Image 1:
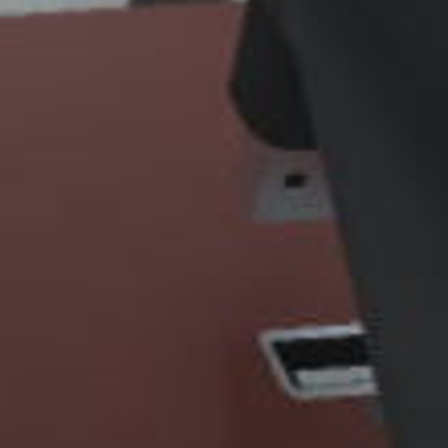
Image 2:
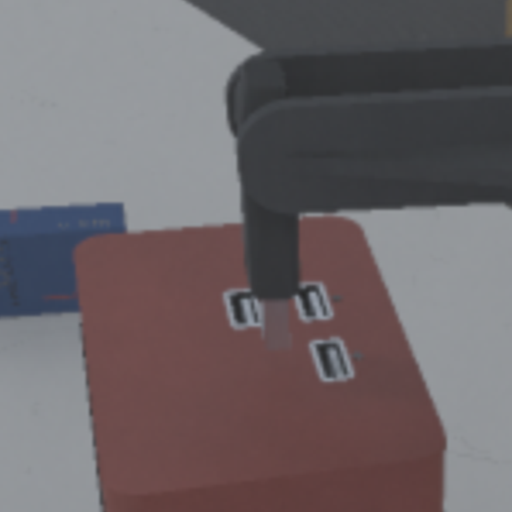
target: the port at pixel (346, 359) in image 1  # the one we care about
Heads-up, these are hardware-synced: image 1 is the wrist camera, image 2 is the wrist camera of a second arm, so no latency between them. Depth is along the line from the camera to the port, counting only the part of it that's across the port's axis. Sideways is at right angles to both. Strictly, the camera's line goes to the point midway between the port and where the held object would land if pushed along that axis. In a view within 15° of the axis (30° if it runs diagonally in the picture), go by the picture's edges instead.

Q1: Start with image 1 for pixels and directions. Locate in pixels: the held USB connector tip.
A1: x=300, y=201
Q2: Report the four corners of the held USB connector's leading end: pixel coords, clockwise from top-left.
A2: x=229, y=184, x=351, y=179, x=374, y=218, x=248, y=224
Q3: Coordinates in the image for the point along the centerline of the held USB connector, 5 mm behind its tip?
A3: x=310, y=164
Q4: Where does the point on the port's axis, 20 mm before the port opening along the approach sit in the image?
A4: x=395, y=207
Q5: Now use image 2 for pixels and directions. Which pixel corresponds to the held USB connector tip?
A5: x=274, y=332
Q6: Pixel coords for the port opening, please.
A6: x=331, y=359
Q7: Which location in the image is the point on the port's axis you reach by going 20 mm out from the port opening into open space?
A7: x=329, y=270
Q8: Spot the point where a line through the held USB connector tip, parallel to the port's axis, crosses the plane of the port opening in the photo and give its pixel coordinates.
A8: x=276, y=366
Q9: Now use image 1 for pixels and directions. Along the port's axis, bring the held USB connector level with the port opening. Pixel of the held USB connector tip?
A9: x=285, y=257
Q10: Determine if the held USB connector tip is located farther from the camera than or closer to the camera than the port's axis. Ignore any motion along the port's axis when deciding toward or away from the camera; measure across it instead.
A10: Farther
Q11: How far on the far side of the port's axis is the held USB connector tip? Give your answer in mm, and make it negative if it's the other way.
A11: 8.2
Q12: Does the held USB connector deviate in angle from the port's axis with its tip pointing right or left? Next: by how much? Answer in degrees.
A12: 0 degrees
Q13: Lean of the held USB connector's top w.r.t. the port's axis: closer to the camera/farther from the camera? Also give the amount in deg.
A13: Closer, 1 degree
